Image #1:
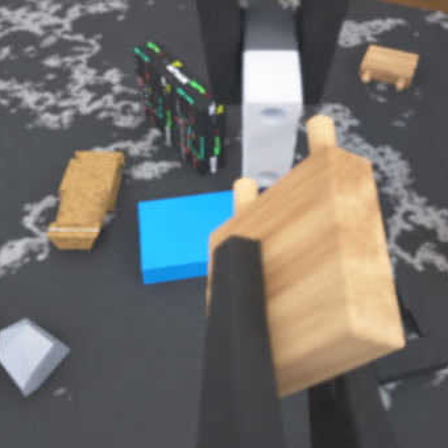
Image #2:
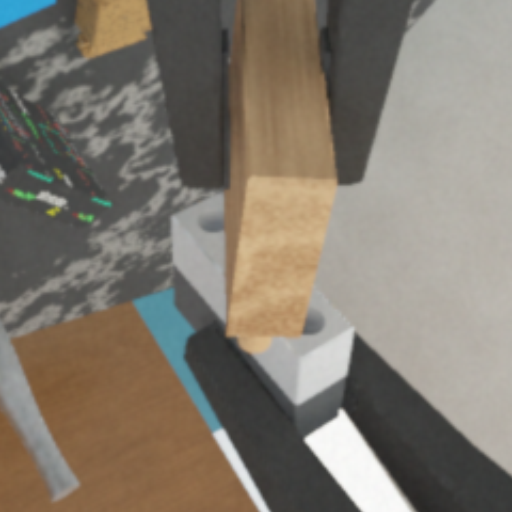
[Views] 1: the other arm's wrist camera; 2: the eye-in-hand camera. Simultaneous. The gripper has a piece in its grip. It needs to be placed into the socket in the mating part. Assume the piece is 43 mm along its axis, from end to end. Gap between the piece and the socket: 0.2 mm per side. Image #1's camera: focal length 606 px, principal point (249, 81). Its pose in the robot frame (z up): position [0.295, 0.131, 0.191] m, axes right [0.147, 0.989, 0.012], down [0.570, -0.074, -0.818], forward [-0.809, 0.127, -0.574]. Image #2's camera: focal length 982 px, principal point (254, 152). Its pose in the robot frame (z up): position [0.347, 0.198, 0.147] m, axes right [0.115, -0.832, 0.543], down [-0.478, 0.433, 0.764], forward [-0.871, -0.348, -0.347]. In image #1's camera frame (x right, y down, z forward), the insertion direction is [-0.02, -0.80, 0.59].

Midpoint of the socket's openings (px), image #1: (269, 149)
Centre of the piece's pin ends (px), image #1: (280, 154)
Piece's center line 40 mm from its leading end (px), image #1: (293, 355)
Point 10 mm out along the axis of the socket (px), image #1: (271, 192)
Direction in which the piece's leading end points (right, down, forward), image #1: [-0.02, -0.74, 0.68]
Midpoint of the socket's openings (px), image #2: (258, 268)
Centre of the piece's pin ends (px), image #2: (251, 270)
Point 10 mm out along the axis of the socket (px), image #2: (260, 225)
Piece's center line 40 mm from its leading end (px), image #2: (280, 85)
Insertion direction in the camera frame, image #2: [-0.03, 0.74, 0.67]
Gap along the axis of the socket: 1.8 mm
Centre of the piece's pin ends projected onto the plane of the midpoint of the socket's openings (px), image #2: (251, 278)
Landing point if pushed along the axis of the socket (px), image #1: (279, 146)
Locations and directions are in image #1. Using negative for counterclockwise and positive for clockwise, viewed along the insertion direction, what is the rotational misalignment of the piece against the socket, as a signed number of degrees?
+34°
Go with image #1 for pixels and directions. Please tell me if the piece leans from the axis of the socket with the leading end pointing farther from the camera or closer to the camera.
Farther
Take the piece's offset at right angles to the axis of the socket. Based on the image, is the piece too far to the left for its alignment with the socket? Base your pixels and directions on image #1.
No
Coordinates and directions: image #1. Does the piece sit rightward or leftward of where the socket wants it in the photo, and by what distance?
Rightward, 2.2 mm
